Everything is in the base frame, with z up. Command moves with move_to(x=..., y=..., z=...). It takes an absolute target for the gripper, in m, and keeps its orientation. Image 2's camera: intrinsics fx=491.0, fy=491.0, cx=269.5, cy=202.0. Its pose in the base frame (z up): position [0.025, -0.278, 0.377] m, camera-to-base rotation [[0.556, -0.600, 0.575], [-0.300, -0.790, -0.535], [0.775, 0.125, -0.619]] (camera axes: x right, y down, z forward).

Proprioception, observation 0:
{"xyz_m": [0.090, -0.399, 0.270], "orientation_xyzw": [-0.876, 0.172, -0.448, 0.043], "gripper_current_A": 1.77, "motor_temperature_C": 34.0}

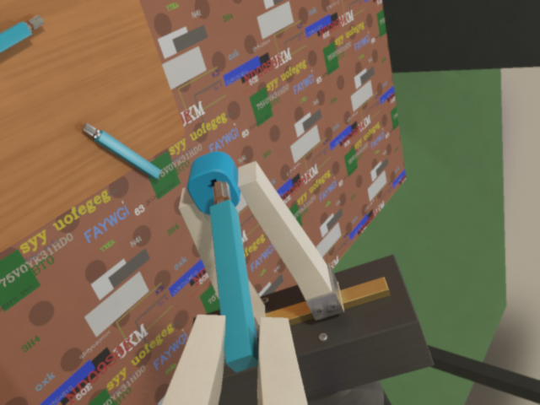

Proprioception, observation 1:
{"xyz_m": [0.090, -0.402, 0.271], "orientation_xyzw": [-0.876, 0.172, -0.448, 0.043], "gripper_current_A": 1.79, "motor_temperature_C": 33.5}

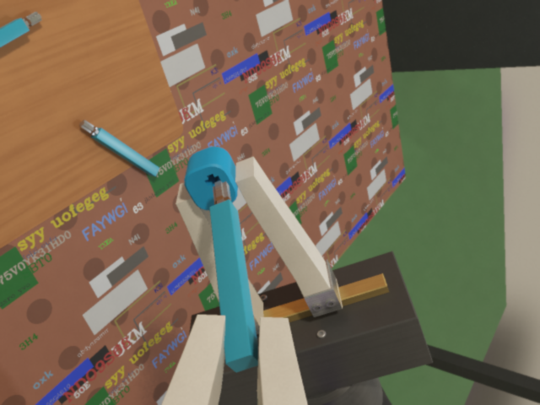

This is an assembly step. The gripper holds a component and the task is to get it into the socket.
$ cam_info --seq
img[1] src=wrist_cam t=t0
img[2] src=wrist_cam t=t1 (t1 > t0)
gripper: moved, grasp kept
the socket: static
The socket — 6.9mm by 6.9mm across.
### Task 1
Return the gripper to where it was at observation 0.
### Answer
move_to(x=0.090, y=-0.399, z=0.270)
